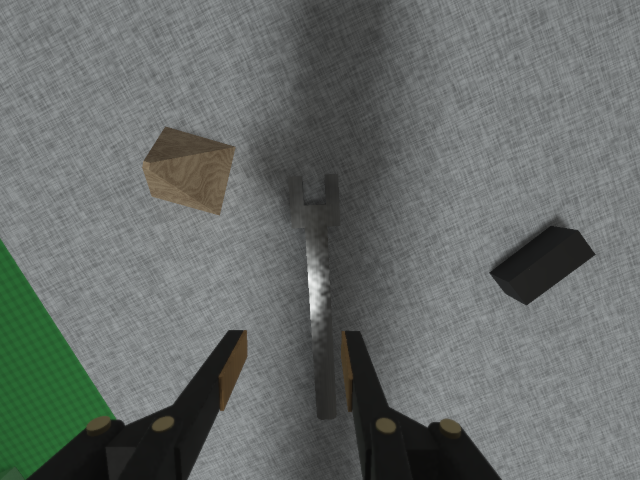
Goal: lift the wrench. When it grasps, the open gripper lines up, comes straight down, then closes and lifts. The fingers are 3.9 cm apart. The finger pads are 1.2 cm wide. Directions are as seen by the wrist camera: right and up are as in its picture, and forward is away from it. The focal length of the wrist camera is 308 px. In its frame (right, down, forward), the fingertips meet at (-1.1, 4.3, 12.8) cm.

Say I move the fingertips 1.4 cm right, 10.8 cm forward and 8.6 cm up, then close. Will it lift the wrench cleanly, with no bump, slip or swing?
No.

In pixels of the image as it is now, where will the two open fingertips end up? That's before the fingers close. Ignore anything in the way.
(298, 183) and (349, 183)
